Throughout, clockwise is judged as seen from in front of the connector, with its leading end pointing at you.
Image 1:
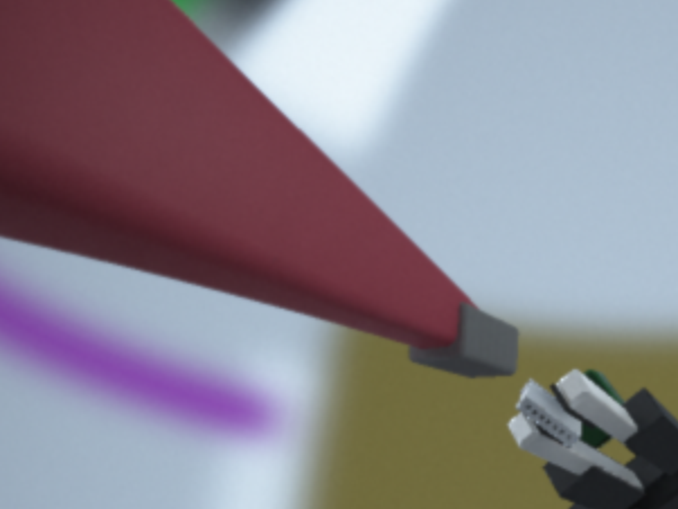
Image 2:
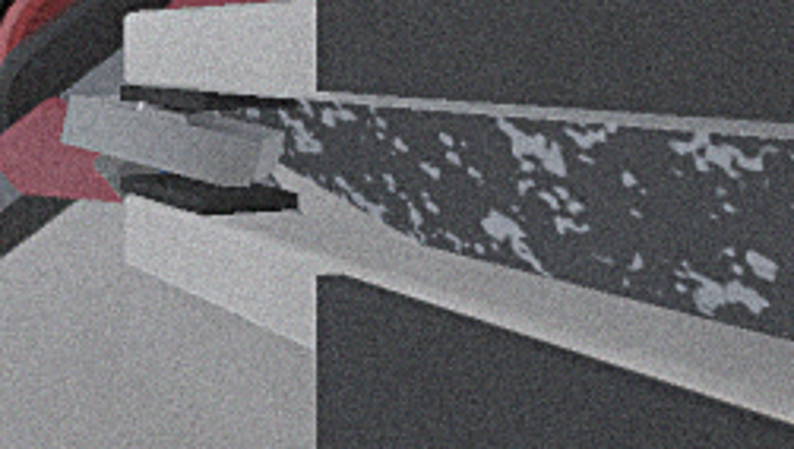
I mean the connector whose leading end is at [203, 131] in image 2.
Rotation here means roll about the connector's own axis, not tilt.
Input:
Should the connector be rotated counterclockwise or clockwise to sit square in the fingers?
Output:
clockwise
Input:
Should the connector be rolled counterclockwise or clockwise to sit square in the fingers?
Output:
clockwise
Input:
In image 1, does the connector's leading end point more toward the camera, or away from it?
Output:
toward
